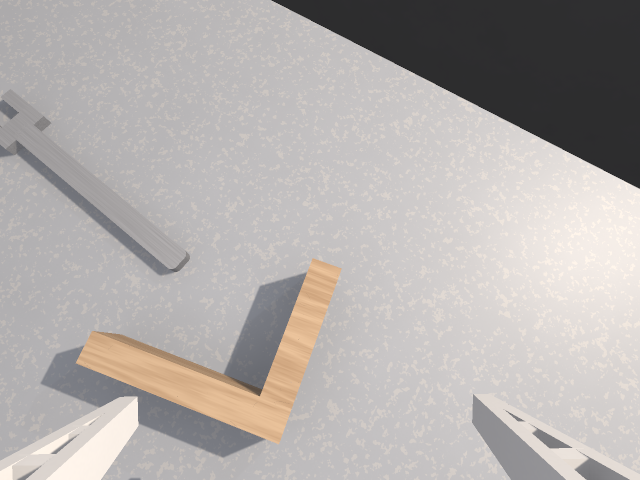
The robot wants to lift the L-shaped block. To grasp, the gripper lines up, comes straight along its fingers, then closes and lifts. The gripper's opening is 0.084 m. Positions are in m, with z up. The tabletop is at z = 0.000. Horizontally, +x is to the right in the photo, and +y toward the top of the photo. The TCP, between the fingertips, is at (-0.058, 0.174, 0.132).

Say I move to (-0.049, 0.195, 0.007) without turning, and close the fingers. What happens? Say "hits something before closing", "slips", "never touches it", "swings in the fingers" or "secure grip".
secure grip

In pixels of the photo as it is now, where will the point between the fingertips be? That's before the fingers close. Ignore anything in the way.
(323, 341)

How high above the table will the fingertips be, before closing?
0.007 m
